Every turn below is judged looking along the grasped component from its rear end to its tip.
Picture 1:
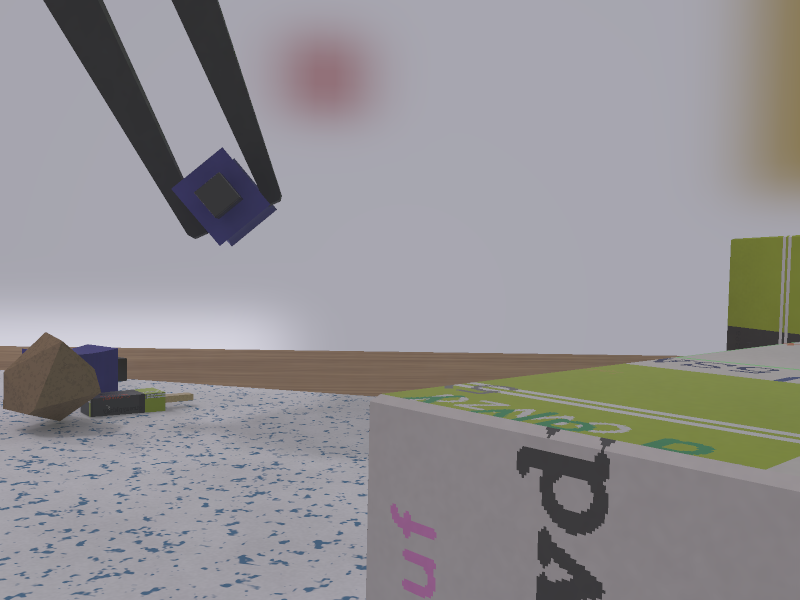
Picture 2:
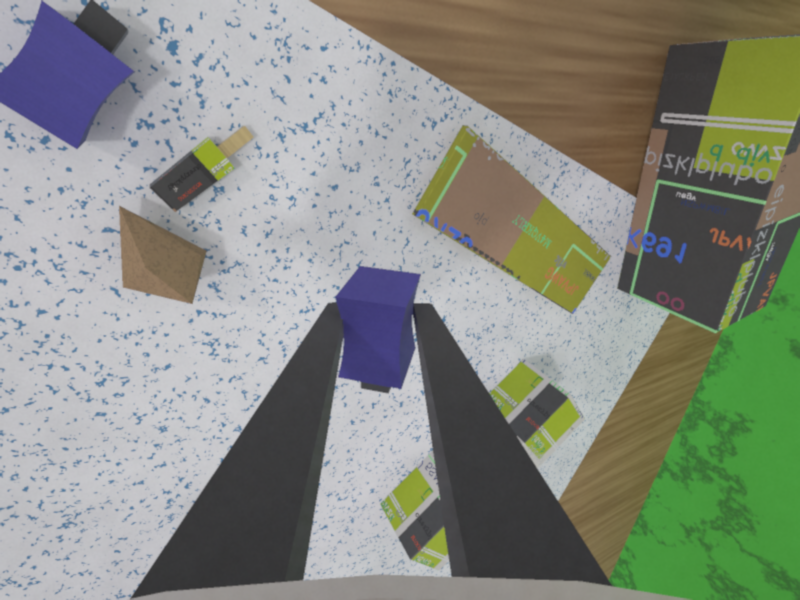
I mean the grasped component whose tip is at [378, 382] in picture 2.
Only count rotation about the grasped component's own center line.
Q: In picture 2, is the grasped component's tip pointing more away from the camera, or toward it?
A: away
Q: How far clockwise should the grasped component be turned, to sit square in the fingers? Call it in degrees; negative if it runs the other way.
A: -15
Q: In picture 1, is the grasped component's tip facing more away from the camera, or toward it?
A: toward
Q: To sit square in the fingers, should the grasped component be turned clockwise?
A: no
